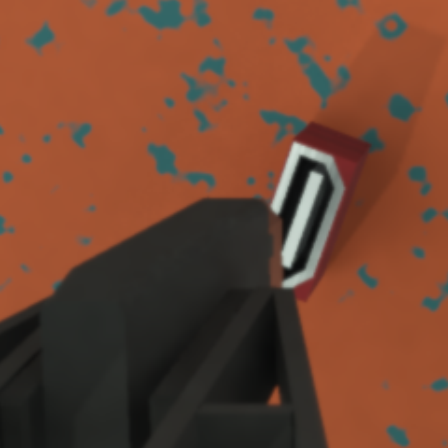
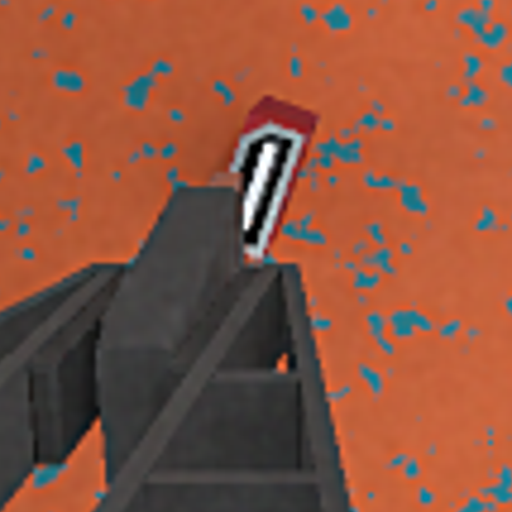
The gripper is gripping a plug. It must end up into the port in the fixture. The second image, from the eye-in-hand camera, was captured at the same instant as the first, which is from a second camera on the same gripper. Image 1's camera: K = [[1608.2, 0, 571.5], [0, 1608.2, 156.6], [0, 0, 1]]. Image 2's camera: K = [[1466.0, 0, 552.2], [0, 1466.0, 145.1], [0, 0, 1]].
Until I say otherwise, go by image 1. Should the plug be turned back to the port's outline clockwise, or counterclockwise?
clockwise
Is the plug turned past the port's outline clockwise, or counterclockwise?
counterclockwise
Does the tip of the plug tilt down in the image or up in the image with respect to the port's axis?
Down
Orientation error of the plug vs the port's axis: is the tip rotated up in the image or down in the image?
Down
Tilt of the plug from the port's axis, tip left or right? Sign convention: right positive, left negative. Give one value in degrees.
3
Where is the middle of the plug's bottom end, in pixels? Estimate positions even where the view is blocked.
[260, 267]
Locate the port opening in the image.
[299, 221]
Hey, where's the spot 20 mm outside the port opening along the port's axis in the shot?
[260, 268]
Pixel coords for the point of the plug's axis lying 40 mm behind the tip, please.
[115, 379]
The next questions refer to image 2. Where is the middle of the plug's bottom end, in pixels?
[223, 234]
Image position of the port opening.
[255, 188]
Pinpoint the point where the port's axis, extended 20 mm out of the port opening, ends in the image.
[222, 236]
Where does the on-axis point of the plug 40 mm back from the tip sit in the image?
[155, 400]
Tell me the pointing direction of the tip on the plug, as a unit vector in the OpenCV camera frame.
[-0.08, -0.28, 0.96]
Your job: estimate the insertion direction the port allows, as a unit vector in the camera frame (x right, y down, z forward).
[-0.02, -0.23, 0.97]
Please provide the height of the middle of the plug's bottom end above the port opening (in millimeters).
19.7 mm
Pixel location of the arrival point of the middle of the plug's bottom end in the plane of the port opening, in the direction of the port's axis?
[256, 187]
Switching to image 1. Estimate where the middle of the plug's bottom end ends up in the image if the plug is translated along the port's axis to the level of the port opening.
[298, 221]
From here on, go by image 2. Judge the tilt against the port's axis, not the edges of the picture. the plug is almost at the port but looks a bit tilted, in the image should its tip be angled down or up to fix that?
its tip should be angled down.
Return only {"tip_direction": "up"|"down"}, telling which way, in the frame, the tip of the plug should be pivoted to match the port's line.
{"tip_direction": "down"}
